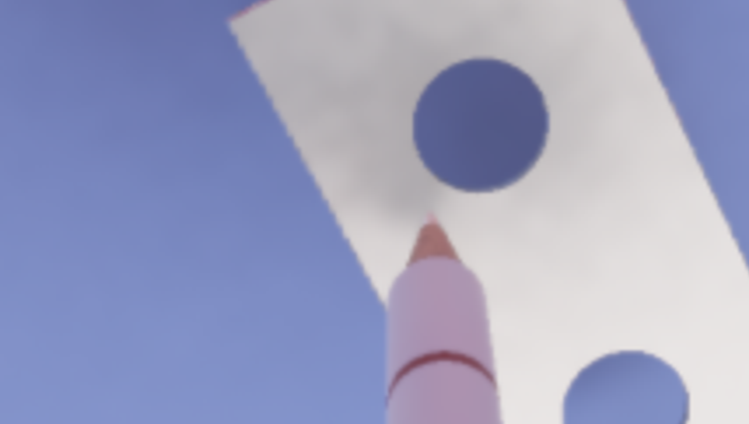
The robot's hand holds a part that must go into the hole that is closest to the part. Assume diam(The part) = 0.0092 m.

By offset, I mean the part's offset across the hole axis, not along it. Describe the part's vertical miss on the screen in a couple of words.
Too far down
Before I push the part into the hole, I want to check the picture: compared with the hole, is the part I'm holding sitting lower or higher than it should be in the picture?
lower
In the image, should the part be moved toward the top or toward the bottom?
Top
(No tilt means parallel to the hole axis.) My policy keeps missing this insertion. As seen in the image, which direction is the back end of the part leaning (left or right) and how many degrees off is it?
Left, 2 degrees
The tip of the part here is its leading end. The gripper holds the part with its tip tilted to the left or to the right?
The tip is tilted to the right.
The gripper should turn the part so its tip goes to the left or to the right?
So the tip goes to the left.
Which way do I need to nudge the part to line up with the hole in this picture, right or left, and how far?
Right, 5.2 mm
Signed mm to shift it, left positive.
-5.2 mm
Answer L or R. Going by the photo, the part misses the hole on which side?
L
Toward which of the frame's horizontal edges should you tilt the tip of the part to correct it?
Toward the bottom edge
